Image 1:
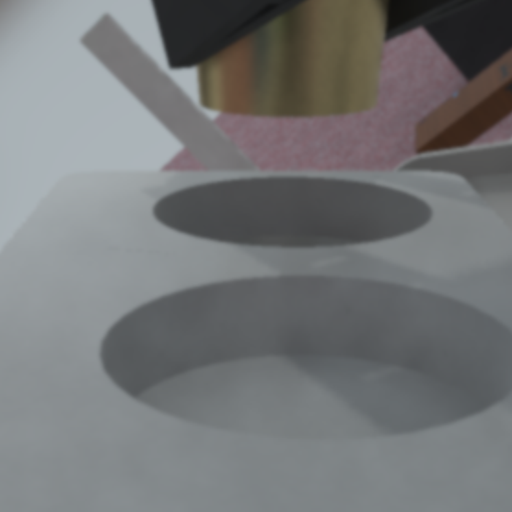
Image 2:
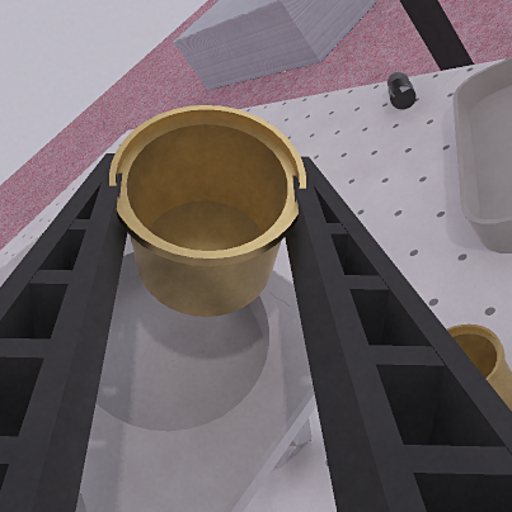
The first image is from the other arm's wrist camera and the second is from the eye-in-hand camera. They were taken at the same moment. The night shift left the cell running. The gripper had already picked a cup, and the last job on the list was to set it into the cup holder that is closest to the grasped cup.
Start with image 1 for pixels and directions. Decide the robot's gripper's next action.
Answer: Move the cup 10.4 mm nearer to the camera. Then push it straight in.
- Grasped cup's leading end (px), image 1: (287,102)
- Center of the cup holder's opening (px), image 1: (291,207)
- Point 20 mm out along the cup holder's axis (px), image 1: (294,47)
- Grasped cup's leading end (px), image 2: (204,254)
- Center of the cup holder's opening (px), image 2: (169,329)
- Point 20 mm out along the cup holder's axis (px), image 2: (166,270)
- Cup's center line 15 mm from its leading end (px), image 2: (206,203)
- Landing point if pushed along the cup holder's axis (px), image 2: (203,288)
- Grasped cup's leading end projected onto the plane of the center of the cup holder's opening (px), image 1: (286,188)

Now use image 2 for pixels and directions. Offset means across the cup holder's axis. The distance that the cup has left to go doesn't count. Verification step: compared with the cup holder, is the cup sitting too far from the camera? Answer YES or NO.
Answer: YES

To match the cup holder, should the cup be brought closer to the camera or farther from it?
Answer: Closer
